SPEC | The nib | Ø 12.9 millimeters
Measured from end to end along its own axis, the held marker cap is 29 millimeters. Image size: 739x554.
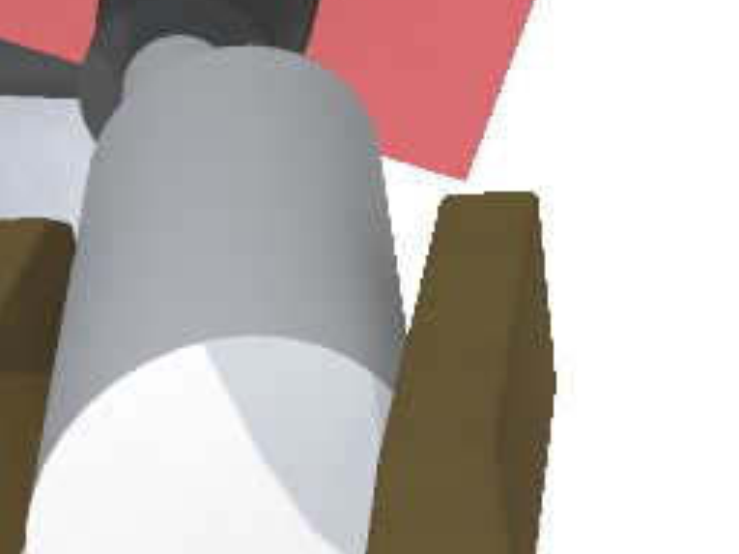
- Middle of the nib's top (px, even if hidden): x=156, y=139

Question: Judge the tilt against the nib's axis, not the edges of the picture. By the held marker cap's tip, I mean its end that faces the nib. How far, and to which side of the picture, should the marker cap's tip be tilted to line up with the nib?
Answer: 7° to the right

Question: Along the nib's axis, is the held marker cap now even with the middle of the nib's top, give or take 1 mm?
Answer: No
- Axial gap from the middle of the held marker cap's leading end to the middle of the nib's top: 4 mm

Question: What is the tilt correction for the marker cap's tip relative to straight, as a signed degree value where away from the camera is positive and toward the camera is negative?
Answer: +2°

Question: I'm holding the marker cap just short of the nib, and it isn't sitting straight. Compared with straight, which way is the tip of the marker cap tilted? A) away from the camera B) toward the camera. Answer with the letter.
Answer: B
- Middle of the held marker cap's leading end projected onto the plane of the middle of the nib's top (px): x=245, y=149
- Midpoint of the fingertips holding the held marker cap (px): x=269, y=281
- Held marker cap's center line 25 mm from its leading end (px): x=233, y=462
